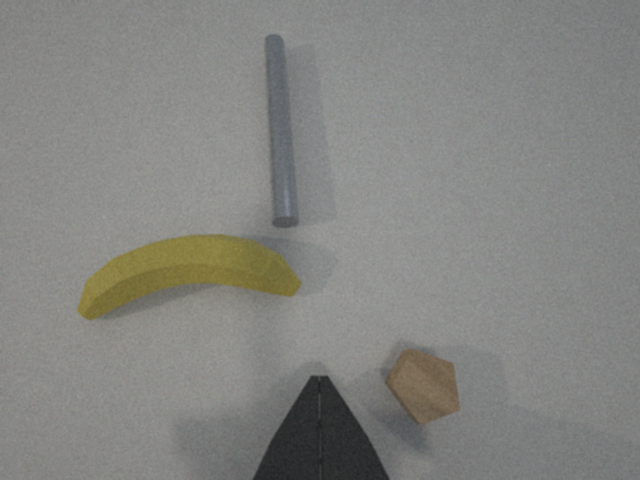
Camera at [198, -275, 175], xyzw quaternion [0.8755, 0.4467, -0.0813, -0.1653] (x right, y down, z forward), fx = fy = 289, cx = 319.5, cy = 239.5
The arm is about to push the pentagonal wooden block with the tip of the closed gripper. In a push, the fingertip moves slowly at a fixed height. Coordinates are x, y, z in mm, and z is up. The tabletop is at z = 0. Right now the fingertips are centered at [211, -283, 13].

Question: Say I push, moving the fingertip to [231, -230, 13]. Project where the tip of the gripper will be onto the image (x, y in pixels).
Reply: [423, 351]

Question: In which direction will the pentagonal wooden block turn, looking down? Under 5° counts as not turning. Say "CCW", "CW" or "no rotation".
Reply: CW

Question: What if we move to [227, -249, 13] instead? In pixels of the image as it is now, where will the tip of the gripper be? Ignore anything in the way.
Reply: [393, 368]

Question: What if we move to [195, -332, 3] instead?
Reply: [225, 416]

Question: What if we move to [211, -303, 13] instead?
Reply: [286, 409]

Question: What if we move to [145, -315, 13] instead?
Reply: [201, 313]
